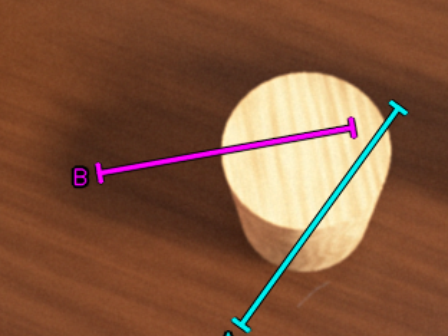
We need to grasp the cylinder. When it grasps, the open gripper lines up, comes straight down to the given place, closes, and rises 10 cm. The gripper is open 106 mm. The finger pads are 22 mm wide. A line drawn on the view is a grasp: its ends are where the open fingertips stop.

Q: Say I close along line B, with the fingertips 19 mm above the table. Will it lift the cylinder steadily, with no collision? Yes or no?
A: No
